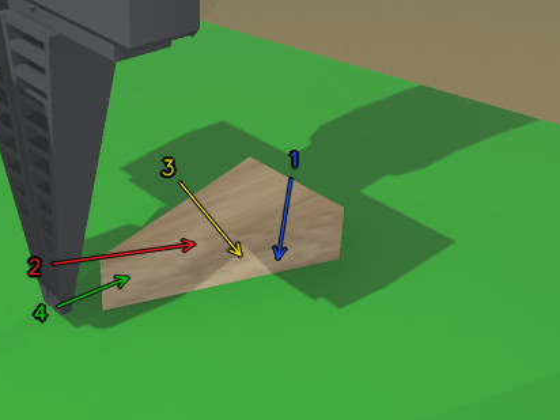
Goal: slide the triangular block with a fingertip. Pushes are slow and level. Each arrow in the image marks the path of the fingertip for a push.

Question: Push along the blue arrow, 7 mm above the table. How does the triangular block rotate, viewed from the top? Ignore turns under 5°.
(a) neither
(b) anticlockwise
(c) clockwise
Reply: c
